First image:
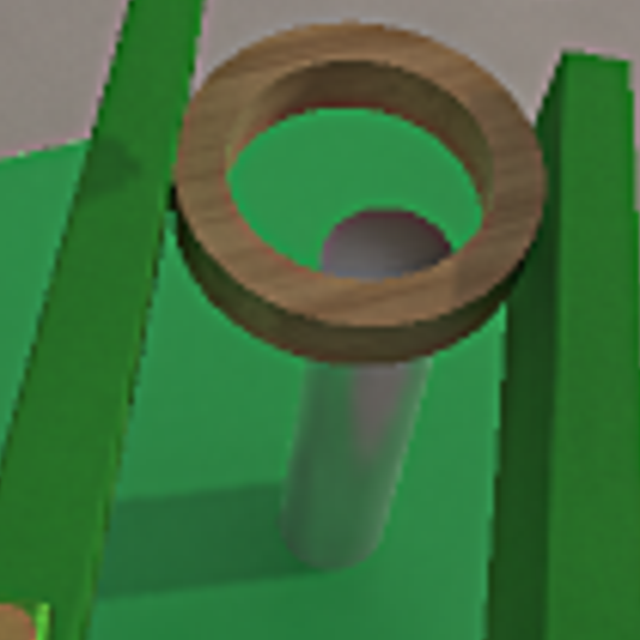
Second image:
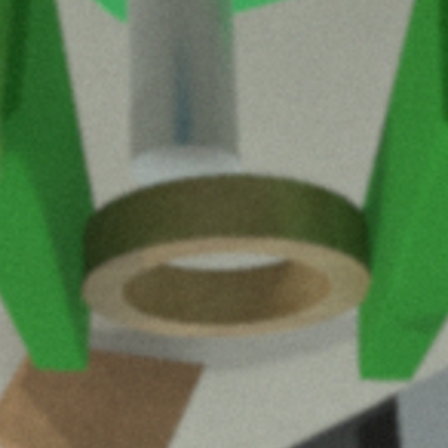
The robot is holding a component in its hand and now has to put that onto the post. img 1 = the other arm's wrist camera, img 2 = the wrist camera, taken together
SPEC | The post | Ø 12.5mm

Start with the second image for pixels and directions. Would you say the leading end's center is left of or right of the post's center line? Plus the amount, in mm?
Right, 4.1 mm
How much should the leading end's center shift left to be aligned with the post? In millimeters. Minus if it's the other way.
4.1
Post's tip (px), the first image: (389, 263)
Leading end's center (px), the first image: (352, 211)
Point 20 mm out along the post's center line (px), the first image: (416, 134)
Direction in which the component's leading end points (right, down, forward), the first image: [-0.04, 0.64, 0.77]
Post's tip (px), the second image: (185, 168)
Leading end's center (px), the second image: (224, 231)
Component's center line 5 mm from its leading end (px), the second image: (225, 274)
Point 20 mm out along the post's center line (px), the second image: (190, 338)
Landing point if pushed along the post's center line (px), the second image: (221, 166)
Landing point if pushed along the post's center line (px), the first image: (343, 259)
